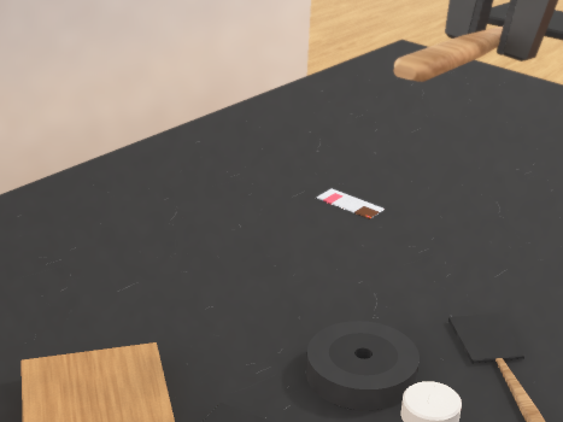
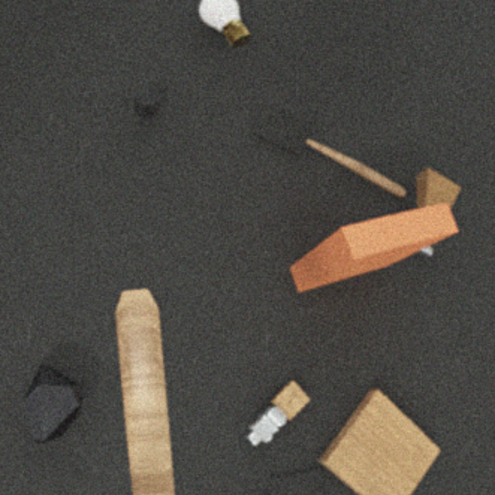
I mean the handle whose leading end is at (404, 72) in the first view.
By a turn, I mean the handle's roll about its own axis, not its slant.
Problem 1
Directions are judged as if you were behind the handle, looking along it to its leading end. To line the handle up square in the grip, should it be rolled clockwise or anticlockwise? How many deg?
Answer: Anticlockwise, 4.0°
